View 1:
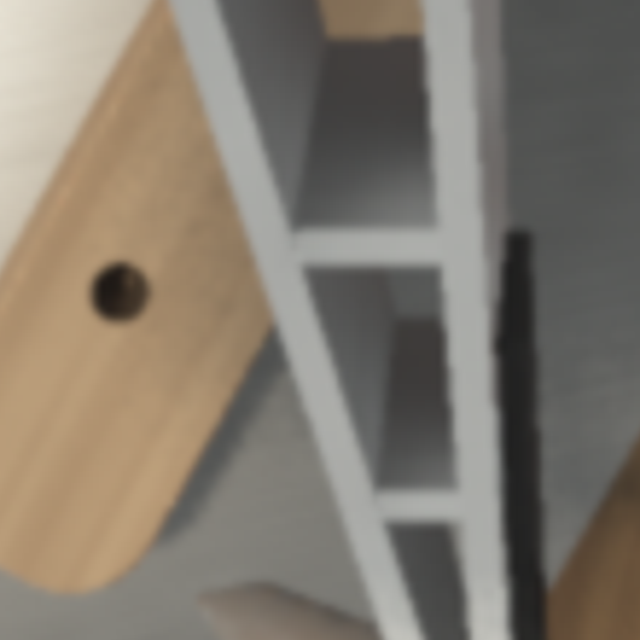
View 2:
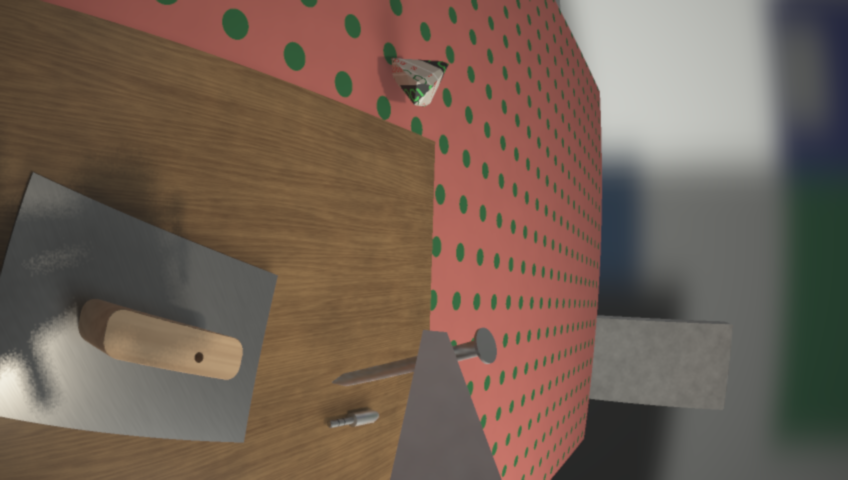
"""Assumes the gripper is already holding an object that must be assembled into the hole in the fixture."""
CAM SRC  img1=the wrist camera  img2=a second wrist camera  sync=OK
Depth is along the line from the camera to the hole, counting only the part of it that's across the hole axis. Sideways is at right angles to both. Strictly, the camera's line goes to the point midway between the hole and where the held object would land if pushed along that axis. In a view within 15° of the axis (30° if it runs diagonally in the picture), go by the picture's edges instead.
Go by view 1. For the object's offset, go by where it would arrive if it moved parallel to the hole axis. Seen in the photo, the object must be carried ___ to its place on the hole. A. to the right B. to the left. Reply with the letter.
B
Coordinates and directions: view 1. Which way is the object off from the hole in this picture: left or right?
right
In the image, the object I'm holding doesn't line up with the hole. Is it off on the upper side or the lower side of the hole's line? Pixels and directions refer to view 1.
lower
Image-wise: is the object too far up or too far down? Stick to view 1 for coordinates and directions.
Too far down
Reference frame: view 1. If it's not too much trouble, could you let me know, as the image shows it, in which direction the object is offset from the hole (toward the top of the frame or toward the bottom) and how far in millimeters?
Toward the bottom of the frame, 11 mm
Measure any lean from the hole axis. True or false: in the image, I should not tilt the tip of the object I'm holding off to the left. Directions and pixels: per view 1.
True
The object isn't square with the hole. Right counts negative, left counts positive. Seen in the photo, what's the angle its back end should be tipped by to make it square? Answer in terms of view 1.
21°
